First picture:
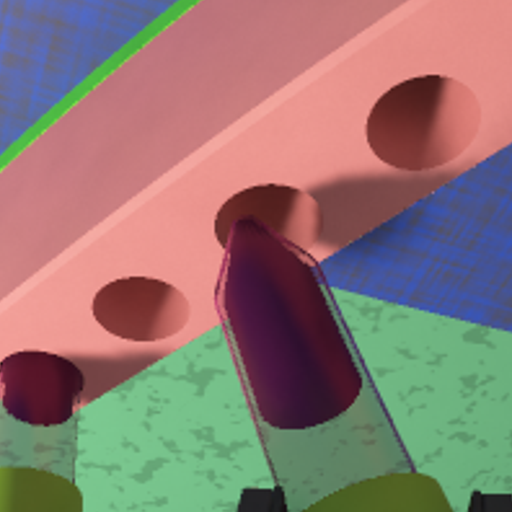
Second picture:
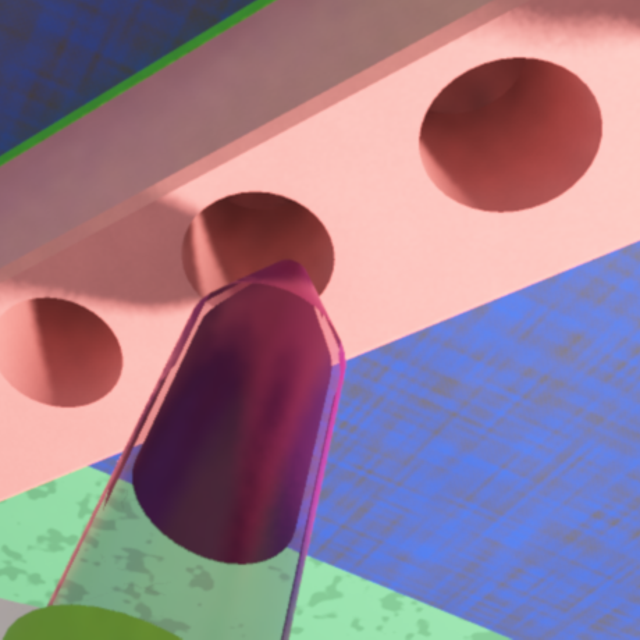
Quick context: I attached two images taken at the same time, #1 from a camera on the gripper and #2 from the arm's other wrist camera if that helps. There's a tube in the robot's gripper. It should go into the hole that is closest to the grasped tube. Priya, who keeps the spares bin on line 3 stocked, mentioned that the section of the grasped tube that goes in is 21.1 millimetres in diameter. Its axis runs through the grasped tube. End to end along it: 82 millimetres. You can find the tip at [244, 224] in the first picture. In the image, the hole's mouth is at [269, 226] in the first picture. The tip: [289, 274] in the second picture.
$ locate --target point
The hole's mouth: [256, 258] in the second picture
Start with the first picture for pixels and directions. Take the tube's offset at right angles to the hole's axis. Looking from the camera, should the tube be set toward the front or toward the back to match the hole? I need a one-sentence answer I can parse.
It should be set toward the back.
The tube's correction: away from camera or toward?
Away from the camera.
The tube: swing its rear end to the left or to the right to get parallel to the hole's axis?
Left
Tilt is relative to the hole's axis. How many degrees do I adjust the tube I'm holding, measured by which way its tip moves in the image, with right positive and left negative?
11°
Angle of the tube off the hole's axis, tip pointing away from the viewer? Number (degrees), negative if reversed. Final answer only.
+1
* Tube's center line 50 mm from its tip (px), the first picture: [320, 420]
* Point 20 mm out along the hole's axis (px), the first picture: [276, 298]
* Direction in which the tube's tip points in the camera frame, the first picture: [-0.37, -0.61, 0.70]
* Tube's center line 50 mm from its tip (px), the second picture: [198, 535]
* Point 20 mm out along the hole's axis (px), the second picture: [254, 339]
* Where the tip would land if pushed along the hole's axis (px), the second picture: [289, 272]
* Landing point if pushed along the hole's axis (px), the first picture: [244, 221]
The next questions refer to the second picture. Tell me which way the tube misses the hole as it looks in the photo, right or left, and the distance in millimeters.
Right, 4.8 millimeters
